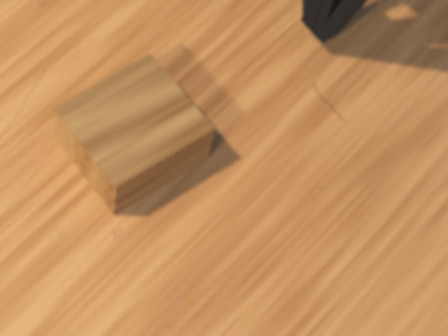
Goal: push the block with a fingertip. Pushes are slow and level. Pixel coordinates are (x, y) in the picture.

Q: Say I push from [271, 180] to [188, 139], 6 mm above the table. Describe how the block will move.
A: It slides, and turns counterclockwise by about 20° (seen from above).
